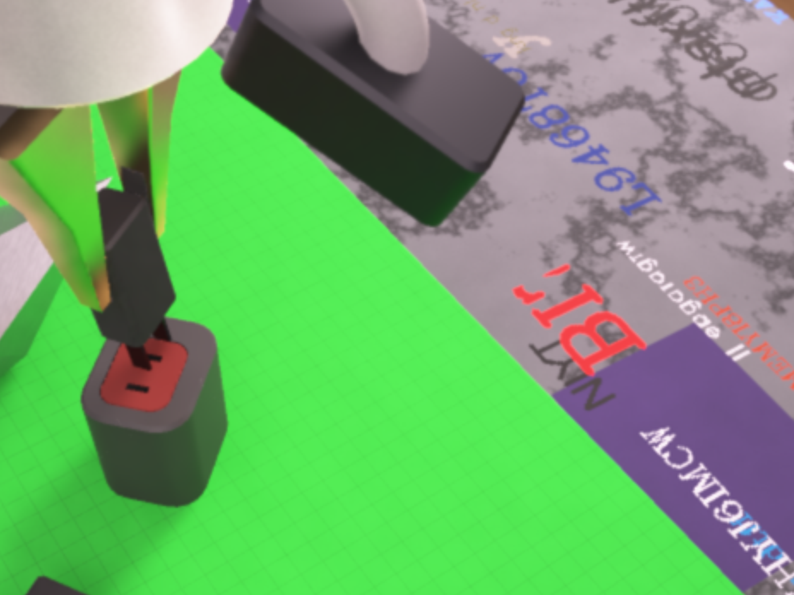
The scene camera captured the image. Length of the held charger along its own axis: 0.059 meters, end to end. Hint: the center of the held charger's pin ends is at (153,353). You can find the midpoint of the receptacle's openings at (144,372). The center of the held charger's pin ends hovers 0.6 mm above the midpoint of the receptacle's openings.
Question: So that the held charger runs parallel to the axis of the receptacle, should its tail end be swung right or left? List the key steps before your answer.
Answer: Lower end at (153,353)
50 mm back along its center line: (111,240)
If it were straight, that would be at (128,242)
The difference has a component of 16.0 px left
At about 3.59 px/mm, that's 16.0 / 3.59 = 4.5 mm
Its tail end leans asin(4.5 / 50) = 5° that way, so its lower end points right
Answer: right

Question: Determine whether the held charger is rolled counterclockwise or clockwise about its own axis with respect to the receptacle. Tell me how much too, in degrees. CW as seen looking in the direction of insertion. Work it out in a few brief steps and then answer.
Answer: Across its lower end, its midline runs from (141,369) to (164,337)
Matched to the receptacle, that would run from (145,370) to (160,336)
So it's rolled about 11° clockwise
Answer: 11 degrees clockwise

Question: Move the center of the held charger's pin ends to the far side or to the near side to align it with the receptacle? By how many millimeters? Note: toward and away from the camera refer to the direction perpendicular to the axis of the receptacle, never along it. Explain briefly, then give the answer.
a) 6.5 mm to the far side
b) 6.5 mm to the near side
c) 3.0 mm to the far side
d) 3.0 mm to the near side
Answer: Lower end at (153,353), receptacle at (144,372)
Gap along the axis ≈ 0.6 mm
Pushed straight in, it lands at (153,354)
Its miss has a component of 15.8 px to the far side
Scale that way ≈ 2.44 px/mm
Offset = 15.8 / 2.44 = 6.5 mm
Answer: b
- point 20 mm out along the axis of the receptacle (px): (134,332)
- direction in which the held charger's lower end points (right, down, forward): [0.08, 0.58, 0.81]
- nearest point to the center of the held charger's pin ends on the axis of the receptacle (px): (143,371)
